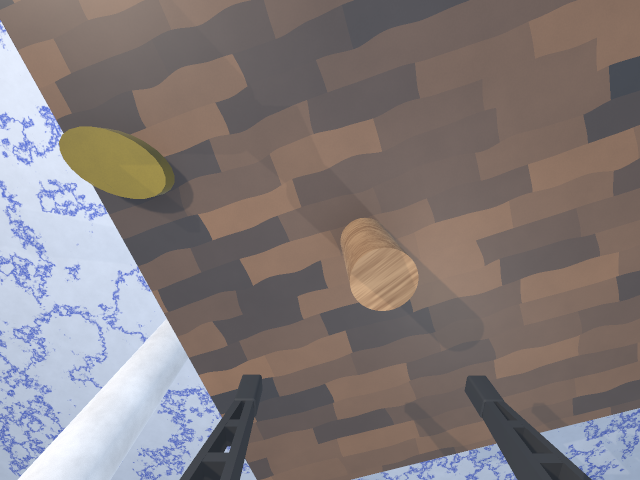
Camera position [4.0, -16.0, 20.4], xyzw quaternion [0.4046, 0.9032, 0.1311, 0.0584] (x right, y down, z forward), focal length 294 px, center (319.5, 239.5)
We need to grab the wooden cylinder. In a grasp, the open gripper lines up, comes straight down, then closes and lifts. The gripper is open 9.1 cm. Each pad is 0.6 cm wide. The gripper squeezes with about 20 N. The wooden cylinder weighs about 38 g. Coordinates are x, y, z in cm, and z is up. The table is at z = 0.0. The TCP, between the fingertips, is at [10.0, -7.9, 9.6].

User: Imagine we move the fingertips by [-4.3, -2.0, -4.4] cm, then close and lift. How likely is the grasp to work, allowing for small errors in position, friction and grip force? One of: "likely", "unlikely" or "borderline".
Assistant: borderline
